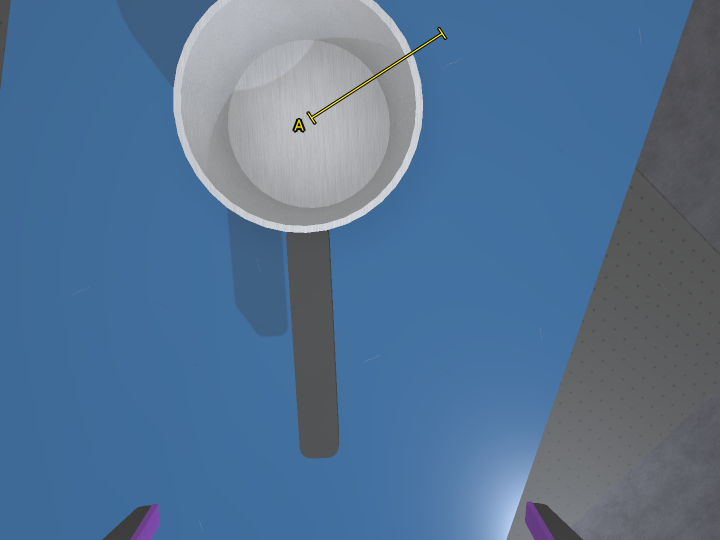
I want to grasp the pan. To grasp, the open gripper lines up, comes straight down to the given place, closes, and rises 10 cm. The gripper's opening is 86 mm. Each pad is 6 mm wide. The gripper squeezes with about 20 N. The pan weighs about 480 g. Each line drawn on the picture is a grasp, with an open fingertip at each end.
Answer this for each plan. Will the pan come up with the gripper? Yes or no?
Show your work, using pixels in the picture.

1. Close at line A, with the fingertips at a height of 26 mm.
Open fingertips: [311, 117] and [442, 33]
Way in: clear.
The fingers overlap it by 37 mm from their tips.
Width at the pads: 7 mm
Once gripped, the pads press on it about 10° from head-on.
Weight: about 480 g
Center of mass: [307, 137], 61 mm horizontally from the middle of where it's gripped
The pads can hold that.
Answer: Yes
